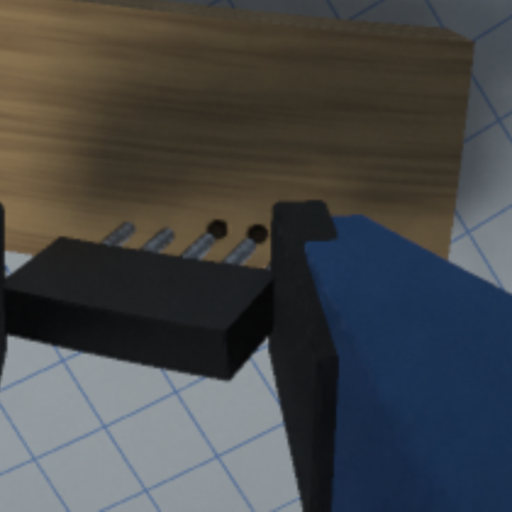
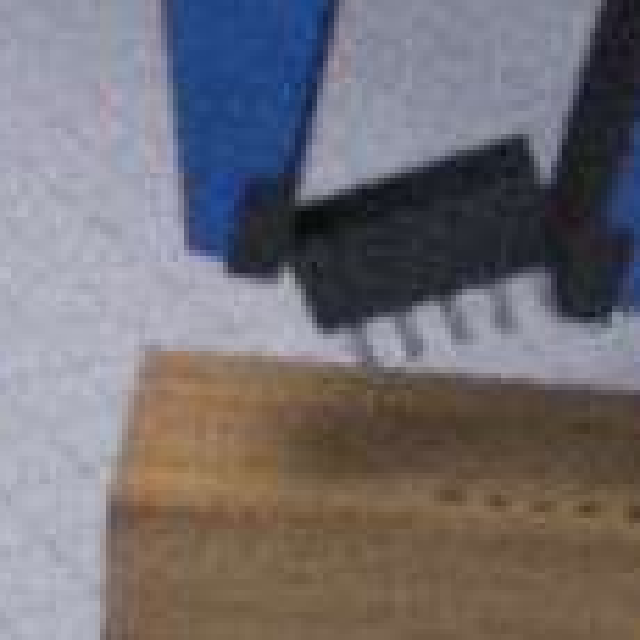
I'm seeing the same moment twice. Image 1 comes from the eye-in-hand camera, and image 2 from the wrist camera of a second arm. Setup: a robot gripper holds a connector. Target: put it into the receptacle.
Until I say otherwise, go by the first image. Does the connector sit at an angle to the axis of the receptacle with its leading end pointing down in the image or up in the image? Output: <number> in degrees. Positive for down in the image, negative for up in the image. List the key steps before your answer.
Leading end at (207, 240)
20 mm back along its center line: (120, 322)
If it were straight, that would be at (196, 282)
The difference has a component of 47.9 px down in the image
At about 9.27 px/mm, that's 47.9 / 9.27 = 5.2 mm
Its tail end leans asin(5.2 / 20) = 15° that way, so its leading end points up in the image
Answer: -15
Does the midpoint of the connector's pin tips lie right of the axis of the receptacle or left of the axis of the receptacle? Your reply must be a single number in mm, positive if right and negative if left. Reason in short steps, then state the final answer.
Leading end at (207, 240), receptacle at (298, 238)
Gap along the axis ≈ 17.9 mm
Pushed straight in, it lands at (214, 211)
Its miss has a component of 83.6 px left
Scale that way ≈ 8.0 px/mm
Offset = 83.6 / 8.0 = 10.4 mm
Answer: -10.4
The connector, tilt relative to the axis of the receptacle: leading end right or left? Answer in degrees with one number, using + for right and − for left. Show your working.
Leading end at (207, 240)
20 mm back along its center line: (120, 322)
If it were straight, that would be at (196, 282)
The difference has a component of 78.3 px left
At about 10.0 px/mm, that's 78.3 / 10.0 = 7.8 mm
Its tail end leans asin(7.8 / 20) = 23° that way, so its leading end points right
Answer: 23
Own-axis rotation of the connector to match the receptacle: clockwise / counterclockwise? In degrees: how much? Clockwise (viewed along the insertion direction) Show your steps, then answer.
Across its leading end, its midline runs from (121, 227) to (298, 252)
Matched to the receptacle, that would run from (121, 217) to (298, 263)
So it's rolled about 7° counterclockwise
Answer: clockwise, 7°
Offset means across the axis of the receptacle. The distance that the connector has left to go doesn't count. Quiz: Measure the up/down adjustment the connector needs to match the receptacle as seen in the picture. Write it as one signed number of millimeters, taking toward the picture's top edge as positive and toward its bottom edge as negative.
-3.7 mm
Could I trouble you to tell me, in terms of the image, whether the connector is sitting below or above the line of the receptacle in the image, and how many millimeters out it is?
Above, 3.7 mm
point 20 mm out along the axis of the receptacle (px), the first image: (300, 275)
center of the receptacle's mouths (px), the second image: (545, 504)
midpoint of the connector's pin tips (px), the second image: (463, 341)
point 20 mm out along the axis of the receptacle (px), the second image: (568, 344)
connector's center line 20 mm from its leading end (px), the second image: (410, 208)
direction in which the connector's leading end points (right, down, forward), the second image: [0.27, 0.63, 0.73]
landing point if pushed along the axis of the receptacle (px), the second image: (446, 483)
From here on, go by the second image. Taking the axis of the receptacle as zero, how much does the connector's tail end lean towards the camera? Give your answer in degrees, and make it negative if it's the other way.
21
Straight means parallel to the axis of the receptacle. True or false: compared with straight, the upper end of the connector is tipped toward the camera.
True
